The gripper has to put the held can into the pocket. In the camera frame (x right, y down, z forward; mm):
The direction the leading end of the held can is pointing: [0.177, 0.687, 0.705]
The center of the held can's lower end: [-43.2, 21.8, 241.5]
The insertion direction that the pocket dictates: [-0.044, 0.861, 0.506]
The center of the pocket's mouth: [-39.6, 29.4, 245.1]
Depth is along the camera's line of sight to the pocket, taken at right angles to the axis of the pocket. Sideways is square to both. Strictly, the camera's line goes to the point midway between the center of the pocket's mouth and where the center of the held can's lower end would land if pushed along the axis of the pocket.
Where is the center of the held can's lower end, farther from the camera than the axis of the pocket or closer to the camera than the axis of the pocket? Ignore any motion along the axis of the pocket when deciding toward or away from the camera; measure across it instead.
farther
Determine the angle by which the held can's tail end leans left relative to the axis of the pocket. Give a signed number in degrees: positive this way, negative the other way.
15
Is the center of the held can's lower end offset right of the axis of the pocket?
no
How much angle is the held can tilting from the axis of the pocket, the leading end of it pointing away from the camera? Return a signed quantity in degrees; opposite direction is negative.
13
